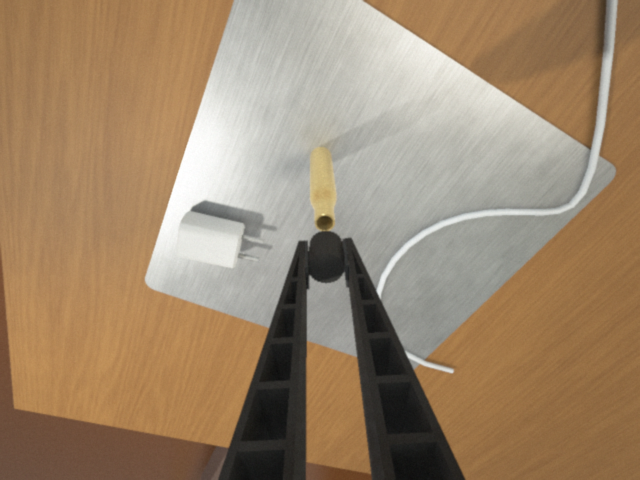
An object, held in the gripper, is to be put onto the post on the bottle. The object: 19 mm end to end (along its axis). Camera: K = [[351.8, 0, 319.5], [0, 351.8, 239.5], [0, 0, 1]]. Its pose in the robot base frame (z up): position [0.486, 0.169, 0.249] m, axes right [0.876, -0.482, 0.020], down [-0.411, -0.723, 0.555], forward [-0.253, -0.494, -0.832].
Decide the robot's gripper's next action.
It's lined up and straight, so guide it straight on.
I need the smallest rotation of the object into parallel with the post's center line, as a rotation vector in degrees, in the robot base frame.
[3, 1, 0]
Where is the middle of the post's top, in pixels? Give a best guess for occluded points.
(324, 223)
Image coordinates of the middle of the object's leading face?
(326, 244)
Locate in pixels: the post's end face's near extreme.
(324, 214)
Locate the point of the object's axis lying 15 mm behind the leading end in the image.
(326, 263)
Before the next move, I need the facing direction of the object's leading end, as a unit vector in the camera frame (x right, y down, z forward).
[0.01, -0.53, 0.85]
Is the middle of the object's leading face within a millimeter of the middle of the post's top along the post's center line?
No
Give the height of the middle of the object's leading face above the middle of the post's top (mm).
19.5 mm
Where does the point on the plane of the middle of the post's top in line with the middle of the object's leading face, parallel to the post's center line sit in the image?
(324, 223)
